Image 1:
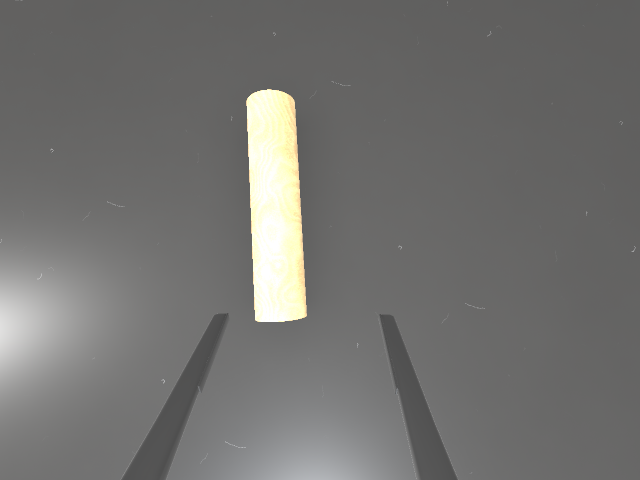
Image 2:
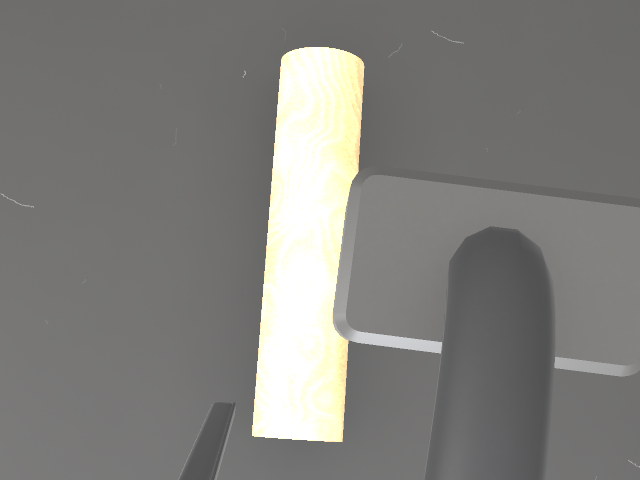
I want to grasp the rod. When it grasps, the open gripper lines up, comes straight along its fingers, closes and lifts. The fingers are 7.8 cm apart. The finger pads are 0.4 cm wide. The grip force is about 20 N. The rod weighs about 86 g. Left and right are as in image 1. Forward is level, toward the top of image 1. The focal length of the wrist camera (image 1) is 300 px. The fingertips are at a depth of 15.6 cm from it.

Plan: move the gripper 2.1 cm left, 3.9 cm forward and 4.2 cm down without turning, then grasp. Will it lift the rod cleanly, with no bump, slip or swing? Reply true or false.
true
